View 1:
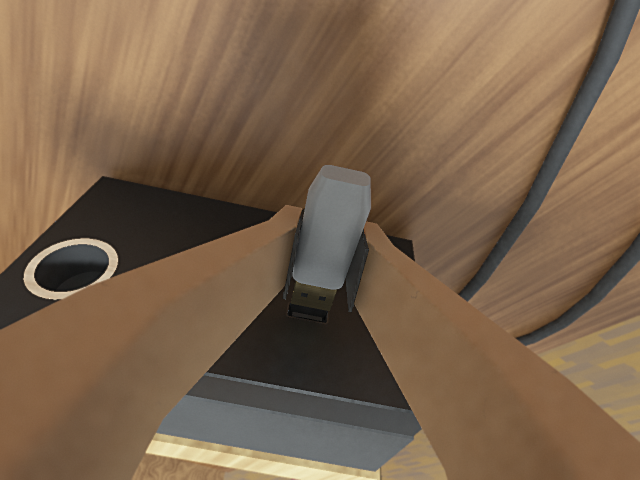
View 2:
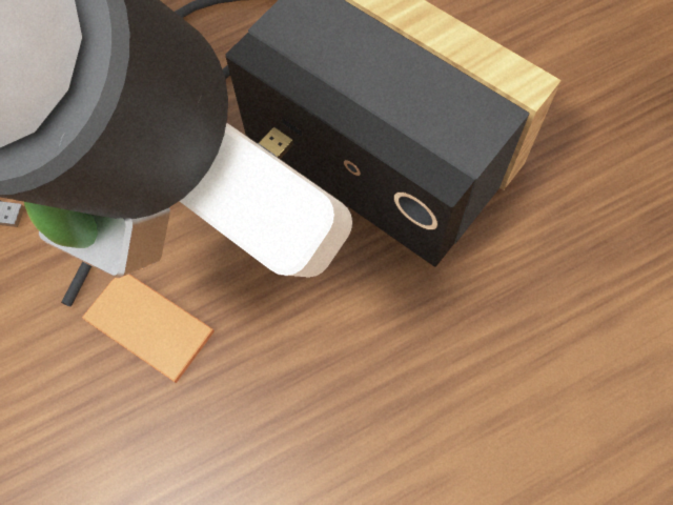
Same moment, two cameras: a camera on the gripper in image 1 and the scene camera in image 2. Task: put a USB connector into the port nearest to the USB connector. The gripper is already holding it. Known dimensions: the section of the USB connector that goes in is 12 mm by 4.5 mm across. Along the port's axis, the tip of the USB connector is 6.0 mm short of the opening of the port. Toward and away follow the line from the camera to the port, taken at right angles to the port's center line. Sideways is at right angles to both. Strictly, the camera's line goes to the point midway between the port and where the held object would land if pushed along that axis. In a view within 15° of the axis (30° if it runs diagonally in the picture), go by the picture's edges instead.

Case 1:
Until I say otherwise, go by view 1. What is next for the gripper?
It's lined up and straight, so slide it straight in.
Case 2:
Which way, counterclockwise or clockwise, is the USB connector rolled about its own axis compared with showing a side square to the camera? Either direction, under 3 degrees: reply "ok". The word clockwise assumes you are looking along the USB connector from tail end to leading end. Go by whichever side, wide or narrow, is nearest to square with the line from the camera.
Counterclockwise
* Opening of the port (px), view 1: (307, 312)
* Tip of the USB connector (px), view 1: (311, 301)
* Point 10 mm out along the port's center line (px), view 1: (313, 293)
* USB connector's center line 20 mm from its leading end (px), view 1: (323, 257)
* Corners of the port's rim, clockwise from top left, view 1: (289, 302), (328, 309), (326, 323), (287, 315)
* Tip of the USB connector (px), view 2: (283, 135)
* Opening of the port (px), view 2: (292, 127)
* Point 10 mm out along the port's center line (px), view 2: (278, 141)
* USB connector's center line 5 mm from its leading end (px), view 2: (277, 142)
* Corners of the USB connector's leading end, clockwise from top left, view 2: (274, 126), (293, 139), (293, 144), (274, 131)
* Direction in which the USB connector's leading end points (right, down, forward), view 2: [0.62, -0.73, 0.29]
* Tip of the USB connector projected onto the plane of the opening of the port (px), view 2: (291, 127)
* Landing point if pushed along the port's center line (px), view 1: (308, 312)
